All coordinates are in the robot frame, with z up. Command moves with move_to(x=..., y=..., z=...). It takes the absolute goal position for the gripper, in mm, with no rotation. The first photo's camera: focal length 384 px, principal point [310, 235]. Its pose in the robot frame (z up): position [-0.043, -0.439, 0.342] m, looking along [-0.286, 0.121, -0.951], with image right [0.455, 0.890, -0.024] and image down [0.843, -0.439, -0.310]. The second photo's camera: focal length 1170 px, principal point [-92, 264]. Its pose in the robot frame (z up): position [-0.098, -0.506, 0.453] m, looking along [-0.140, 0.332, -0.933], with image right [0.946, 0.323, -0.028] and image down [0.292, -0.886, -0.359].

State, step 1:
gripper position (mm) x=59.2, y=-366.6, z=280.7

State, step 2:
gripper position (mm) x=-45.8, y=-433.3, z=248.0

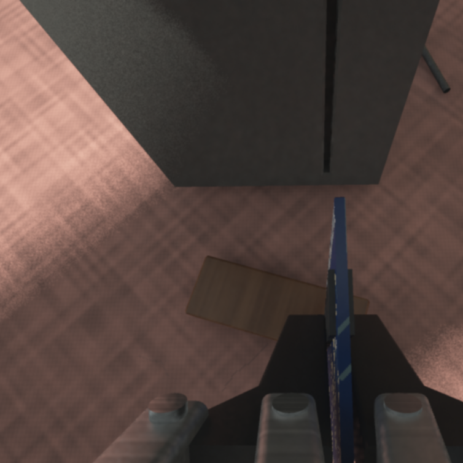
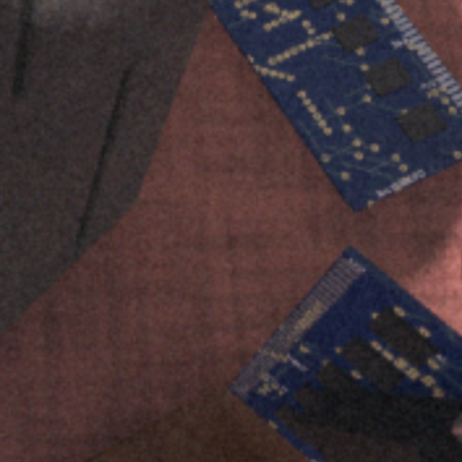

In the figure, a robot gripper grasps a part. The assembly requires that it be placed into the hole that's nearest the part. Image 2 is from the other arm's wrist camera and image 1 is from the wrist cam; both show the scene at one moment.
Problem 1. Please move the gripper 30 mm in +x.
move_to(x=-15.8, y=-433.3, z=248.0)
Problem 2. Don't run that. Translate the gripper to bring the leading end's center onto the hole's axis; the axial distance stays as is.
move_to(x=-45.8, y=-433.3, z=248.3)
